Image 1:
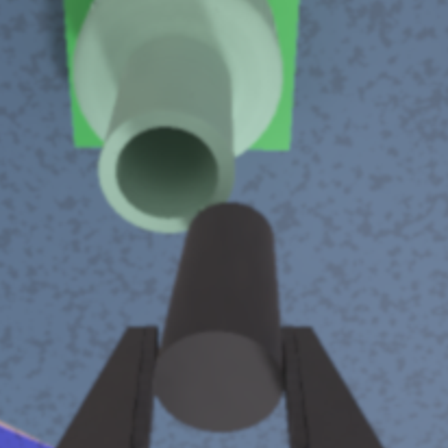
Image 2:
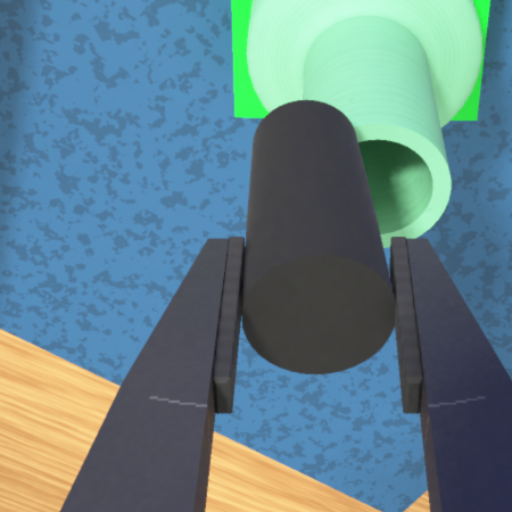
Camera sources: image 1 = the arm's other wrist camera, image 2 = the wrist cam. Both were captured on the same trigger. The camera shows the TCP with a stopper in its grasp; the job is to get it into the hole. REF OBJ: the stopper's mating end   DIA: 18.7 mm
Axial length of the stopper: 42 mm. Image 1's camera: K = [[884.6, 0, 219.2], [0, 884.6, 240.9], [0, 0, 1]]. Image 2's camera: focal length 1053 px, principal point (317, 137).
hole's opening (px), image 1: (167, 174)
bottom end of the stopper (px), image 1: (230, 240)
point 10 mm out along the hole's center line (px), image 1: (164, 199)
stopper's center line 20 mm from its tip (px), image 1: (225, 300)
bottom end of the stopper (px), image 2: (305, 145)
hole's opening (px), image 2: (375, 188)
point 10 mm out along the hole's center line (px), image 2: (378, 222)
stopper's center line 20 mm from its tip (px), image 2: (311, 217)
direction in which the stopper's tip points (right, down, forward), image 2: [-0.05, -0.52, 0.86]
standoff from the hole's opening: 5.0 mm
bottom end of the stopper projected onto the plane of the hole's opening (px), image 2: (305, 129)
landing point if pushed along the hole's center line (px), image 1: (229, 227)
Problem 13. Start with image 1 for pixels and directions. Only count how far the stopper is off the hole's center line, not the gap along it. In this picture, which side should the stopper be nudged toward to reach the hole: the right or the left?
It should be nudged toward the left.
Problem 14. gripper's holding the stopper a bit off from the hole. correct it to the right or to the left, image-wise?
to the left
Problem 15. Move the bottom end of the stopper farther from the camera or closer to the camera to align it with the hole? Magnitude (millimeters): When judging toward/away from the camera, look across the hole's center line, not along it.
11.1 mm closer
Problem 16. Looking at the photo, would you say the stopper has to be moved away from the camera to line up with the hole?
No
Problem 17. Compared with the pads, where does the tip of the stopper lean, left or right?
right
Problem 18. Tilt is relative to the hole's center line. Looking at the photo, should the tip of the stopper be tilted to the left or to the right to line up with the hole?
To the left.
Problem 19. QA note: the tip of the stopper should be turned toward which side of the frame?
Left
